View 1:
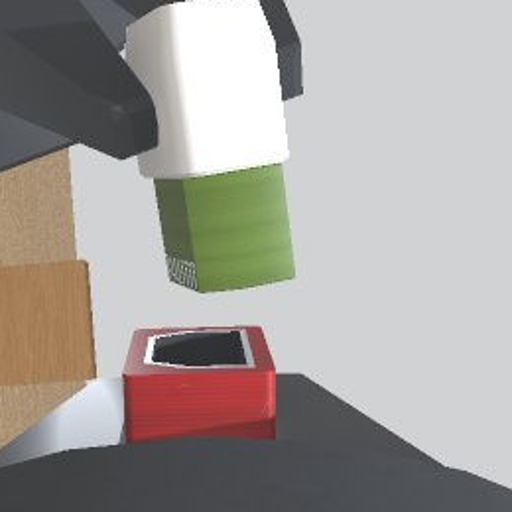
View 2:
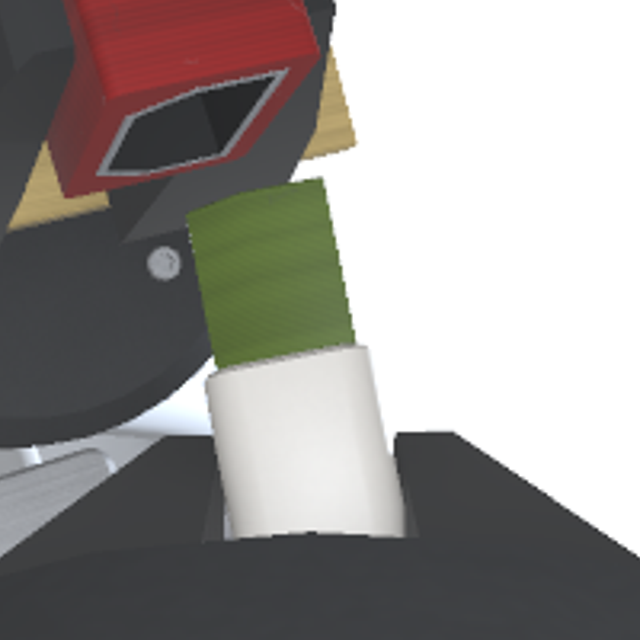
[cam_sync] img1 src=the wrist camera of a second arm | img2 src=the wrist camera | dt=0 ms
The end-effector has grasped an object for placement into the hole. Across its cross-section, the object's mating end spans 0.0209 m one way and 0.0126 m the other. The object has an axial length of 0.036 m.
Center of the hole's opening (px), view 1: (198, 348)
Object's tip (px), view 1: (225, 279)
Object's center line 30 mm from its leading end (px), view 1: (194, 58)
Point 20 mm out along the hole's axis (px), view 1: (194, 207)
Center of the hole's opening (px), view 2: (183, 131)
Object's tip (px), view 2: (256, 218)
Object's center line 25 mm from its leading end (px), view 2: (307, 476)
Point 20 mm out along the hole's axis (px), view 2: (248, 331)
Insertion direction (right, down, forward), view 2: [-0.30, -0.95, 0.07]
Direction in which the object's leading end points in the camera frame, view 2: [-0.19, -0.98, 0.10]
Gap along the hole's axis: 9.8 mm
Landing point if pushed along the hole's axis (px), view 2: (225, 121)
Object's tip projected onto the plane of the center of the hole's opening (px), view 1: (227, 346)
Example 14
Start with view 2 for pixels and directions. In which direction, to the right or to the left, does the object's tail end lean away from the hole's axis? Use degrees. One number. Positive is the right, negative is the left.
-7
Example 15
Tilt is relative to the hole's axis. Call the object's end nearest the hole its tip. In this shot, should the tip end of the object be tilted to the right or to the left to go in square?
It should be tilted to the left.
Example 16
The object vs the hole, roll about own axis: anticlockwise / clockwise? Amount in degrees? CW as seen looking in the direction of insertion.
Anticlockwise, 17°
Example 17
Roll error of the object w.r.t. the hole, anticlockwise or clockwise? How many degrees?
Anticlockwise, 17°
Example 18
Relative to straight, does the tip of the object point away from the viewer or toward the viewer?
away
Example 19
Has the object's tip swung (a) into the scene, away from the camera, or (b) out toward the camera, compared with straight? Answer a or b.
a
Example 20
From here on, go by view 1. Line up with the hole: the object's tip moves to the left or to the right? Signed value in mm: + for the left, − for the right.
4.2
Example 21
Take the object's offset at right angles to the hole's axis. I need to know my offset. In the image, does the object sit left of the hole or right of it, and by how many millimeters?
Right of it, 4.2 mm
